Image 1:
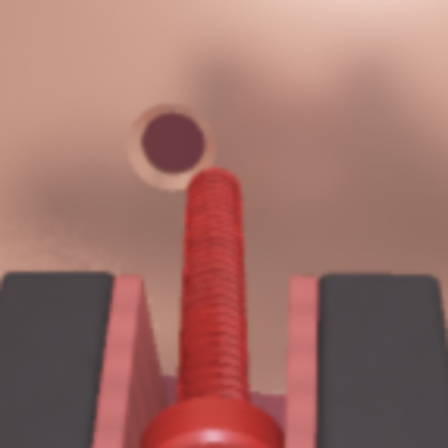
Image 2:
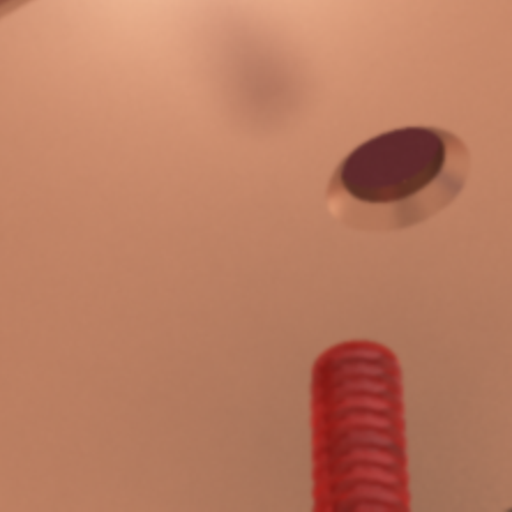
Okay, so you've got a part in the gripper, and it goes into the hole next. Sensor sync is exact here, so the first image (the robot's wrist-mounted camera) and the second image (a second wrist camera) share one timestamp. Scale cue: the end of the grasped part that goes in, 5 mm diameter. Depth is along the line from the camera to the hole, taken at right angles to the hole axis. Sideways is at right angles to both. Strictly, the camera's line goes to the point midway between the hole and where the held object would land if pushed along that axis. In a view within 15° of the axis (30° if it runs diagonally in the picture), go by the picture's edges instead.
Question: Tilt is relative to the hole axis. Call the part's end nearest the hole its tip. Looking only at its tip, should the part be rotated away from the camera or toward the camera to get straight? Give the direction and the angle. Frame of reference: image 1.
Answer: Away from the camera, 7°
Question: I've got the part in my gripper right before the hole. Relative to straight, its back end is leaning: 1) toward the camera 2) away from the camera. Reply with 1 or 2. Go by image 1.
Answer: 2
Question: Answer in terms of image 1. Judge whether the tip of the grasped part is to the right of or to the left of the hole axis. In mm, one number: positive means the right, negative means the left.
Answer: 5
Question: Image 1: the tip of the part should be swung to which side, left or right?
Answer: right
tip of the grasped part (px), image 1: (214,190)
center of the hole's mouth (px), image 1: (171,147)
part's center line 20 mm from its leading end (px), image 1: (213,328)
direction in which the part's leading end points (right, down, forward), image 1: [-0.06, -0.68, 0.73]
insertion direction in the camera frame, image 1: [0.06, -0.52, 0.85]
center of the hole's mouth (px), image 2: (399,180)
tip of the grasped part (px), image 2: (355,369)
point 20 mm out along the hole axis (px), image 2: (506,477)
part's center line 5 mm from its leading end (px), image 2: (359,445)
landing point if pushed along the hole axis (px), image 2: (312,223)
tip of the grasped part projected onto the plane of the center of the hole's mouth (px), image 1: (228,157)
